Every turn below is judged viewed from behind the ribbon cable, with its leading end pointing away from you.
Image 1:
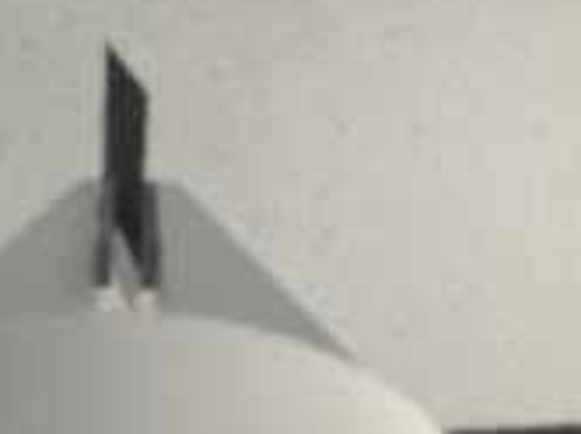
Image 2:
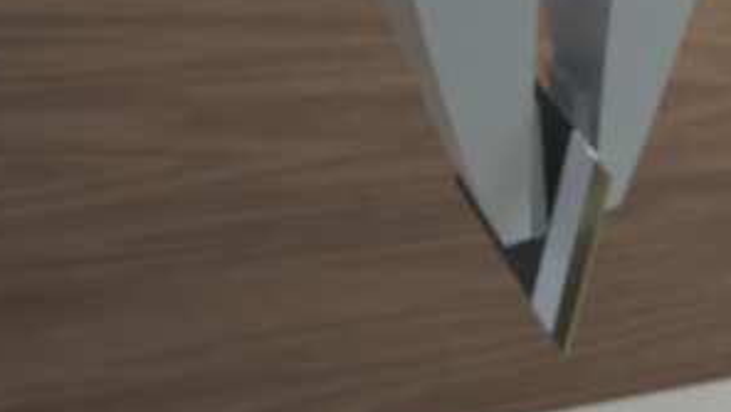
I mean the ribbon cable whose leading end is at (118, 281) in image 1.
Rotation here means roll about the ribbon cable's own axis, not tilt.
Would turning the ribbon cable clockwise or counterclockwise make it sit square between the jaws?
Clockwise
